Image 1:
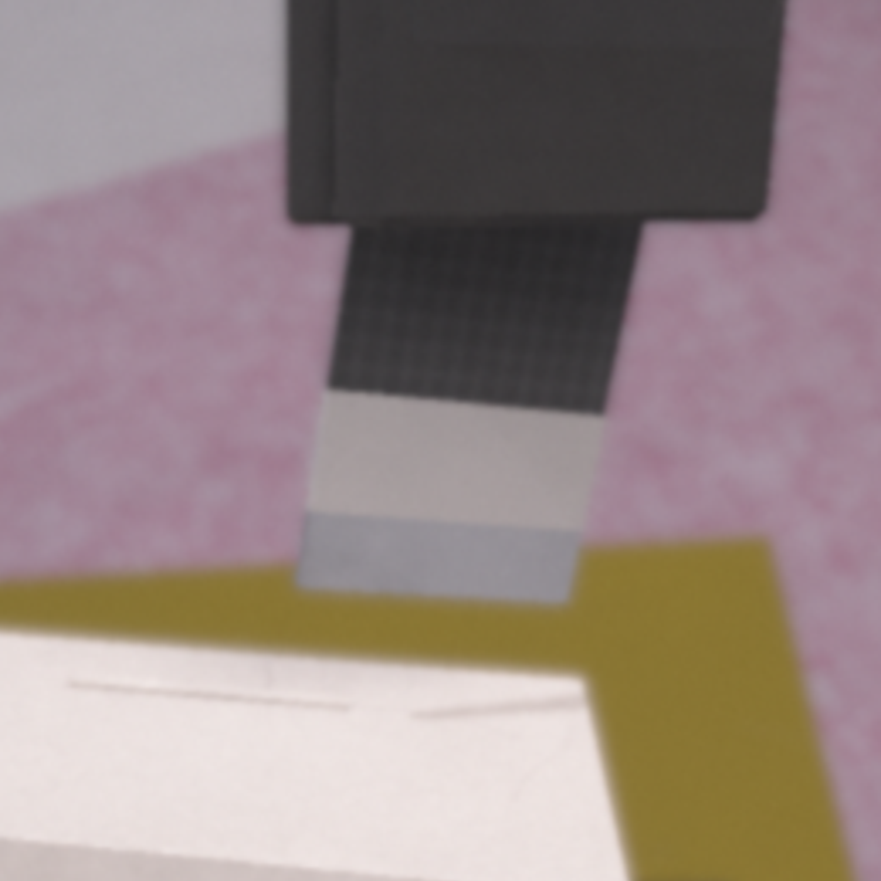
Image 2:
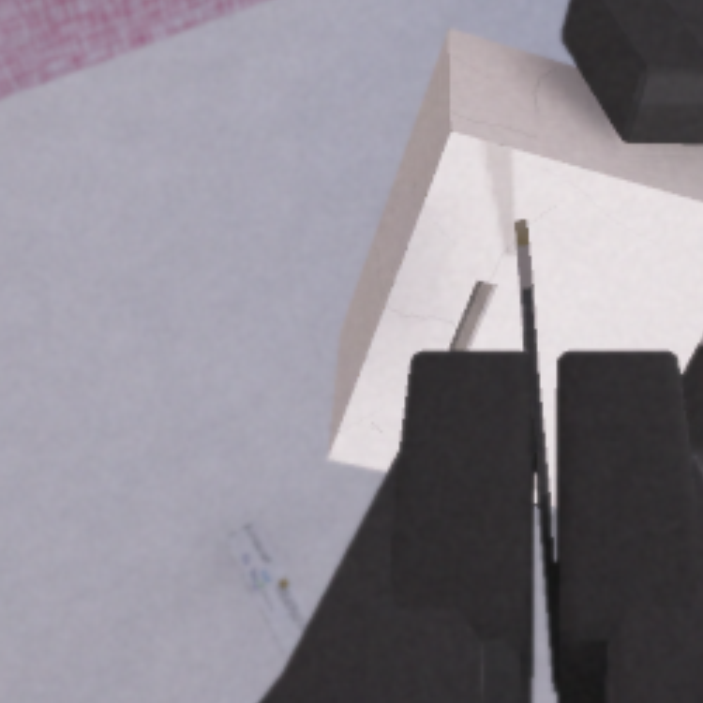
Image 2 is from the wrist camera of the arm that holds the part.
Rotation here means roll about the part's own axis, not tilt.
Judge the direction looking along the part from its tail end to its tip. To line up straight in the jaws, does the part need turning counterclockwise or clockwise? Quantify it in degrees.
3 degrees clockwise
